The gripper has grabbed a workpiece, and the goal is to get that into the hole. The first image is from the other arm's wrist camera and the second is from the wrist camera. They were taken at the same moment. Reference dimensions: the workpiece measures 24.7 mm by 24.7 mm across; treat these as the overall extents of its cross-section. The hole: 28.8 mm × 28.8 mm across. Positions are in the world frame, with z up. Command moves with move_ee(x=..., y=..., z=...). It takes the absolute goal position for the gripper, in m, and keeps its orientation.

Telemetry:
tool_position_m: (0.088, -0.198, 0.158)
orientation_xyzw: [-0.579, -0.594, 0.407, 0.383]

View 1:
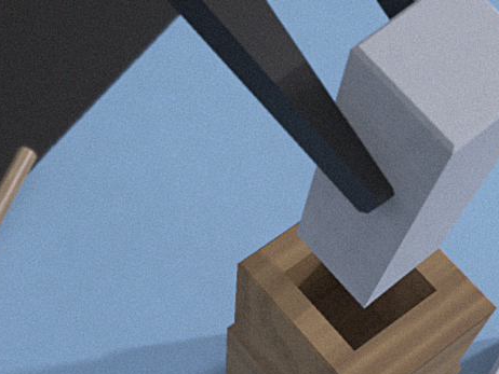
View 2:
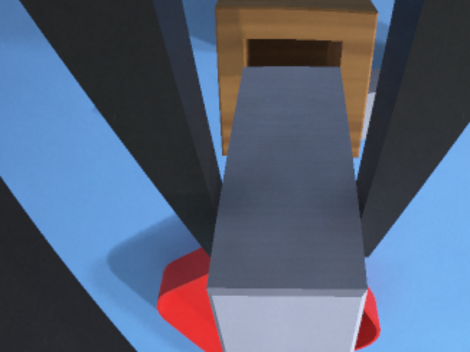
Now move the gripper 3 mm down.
move_ee(x=0.088, y=-0.198, z=0.155)
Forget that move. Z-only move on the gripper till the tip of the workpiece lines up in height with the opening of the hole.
move_ee(x=0.088, y=-0.198, z=0.140)
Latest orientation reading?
[-0.579, -0.594, 0.407, 0.383]
